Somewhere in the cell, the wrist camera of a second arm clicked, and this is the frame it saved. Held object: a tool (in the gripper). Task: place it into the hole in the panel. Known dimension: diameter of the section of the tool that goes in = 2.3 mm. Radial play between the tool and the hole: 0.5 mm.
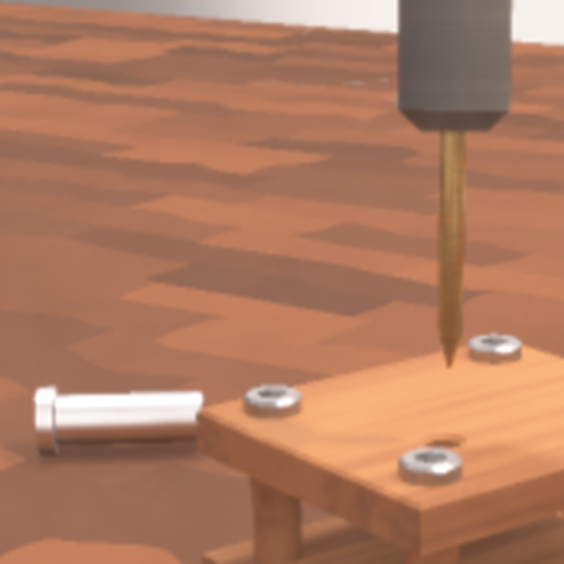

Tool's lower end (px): (449, 368)
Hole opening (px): (443, 440)
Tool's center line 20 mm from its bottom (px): (452, 154)
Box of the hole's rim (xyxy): [424, 434, 461, 446]
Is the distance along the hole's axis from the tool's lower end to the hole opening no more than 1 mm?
No
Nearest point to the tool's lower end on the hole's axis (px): (442, 369)
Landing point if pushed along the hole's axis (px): (450, 439)
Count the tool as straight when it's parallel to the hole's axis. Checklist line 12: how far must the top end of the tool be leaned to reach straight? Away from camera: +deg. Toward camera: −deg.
-9°
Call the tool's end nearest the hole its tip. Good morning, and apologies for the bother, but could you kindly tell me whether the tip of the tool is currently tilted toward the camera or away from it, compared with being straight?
Toward
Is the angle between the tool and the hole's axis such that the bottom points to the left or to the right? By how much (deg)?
1° left
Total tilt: 9°
